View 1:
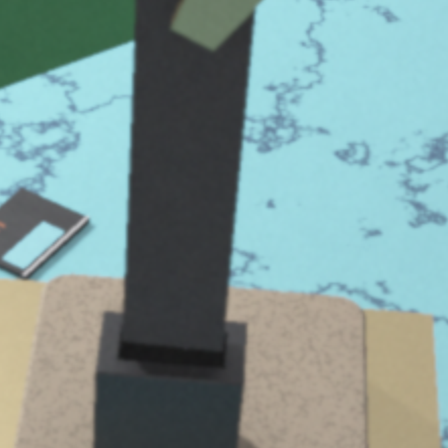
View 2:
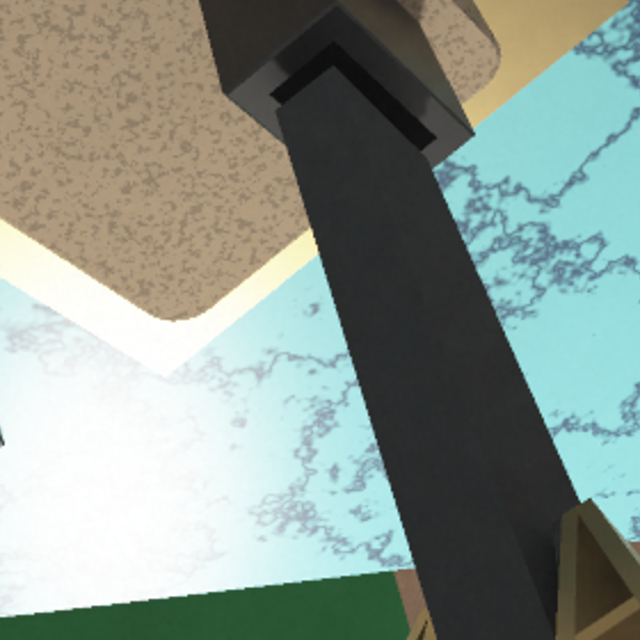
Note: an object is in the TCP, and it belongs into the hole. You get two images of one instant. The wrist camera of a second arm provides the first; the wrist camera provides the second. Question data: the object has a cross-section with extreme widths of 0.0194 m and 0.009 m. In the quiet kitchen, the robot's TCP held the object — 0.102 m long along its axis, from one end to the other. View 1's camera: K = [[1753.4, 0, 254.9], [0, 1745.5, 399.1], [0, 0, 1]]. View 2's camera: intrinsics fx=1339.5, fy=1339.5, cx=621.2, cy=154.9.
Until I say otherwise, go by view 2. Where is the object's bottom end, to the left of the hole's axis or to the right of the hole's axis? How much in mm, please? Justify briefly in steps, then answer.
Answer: Tip at x=352, y=132, hole at x=356, y=116
Gap along the axis ≈ 2.3 mm
Pushed straight in, it lands at x=348, y=122
Its miss has a component of 9.0 px to the left
Scale that way ≈ 8.0 px/mm
Offset = 9.0 / 8.0 = 1.1 mm
So: left, 1.1 mm
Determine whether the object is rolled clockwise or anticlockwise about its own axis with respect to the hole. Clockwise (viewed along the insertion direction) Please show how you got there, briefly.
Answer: Across its tip, its midline runs from x=329, y=150 to x=375, y=114
Matched to the hole, that would run from x=329, y=150 to x=375, y=113
So it's rolled about 2° clockwise
So: clockwise
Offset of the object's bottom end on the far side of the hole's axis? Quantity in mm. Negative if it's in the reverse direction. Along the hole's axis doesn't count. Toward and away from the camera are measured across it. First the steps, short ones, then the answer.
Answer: View 2: tip at x=352, y=132, hole at x=356, y=116
View 1: tip at x=174, y=333, hole at x=172, y=346
Let g be the gap along the axis, d the offset away from view 2's camera, and s the offset to the right in view 2
s ≈ -1.1 mm
In view 2 it looks 1.6 mm out along the axis: 0.57 g + 0.82 d = 1.6
In view 1 it looks 0.1 mm across the axis (right is positive): -0.91 d - 0.41 s = 0.1
Solving: g = 2.3 mm, d = 0.4 mm
So: 0.4
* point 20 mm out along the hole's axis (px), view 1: x=178, y=267
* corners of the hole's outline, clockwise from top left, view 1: x=121, y=323, x=227, y=332, x=225, y=369, x=116, y=360
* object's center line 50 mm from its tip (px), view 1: x=188, y=121
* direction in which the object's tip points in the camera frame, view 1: [-0.08, 0.71, 0.70]
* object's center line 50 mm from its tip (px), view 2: x=457, y=408
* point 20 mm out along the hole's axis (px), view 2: x=392, y=208
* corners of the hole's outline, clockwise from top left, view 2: x=268, y=94, x=333, y=40, x=437, y=137, x=376, y=186
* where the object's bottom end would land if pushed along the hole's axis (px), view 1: x=173, y=341
